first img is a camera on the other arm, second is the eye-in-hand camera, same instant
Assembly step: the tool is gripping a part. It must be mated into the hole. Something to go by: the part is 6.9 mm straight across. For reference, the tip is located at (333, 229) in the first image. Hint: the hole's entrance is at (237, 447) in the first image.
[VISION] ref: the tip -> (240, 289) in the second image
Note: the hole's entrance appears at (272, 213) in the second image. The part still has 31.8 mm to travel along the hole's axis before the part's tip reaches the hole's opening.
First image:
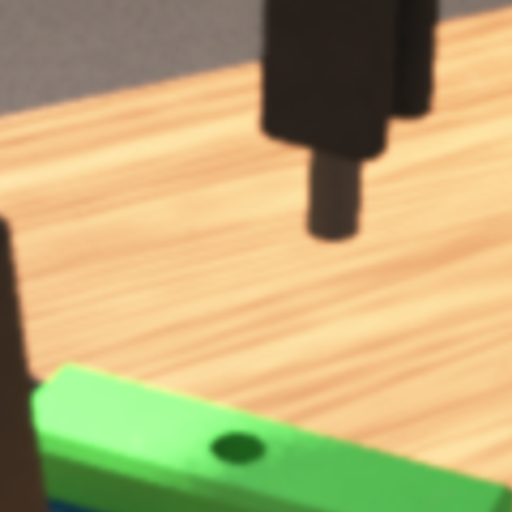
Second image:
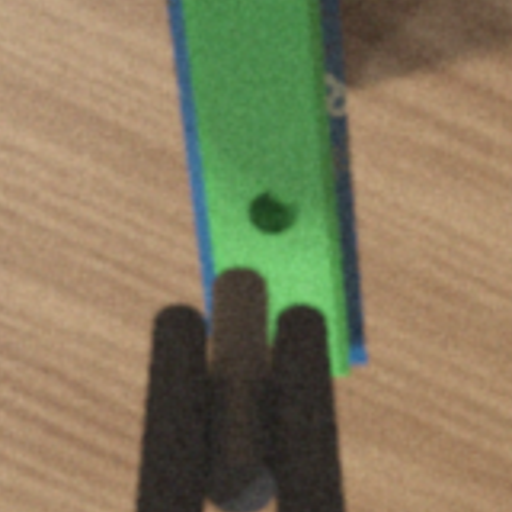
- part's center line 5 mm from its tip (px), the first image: (334, 193)
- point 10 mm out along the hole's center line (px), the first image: (244, 379)
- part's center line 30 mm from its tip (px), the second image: (240, 476)
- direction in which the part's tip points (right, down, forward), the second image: [0.00, -0.40, 0.92]
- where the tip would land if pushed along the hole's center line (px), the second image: (244, 160)
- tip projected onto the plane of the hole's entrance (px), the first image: (310, 452)
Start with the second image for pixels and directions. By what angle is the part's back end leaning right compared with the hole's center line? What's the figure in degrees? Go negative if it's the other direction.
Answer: 1
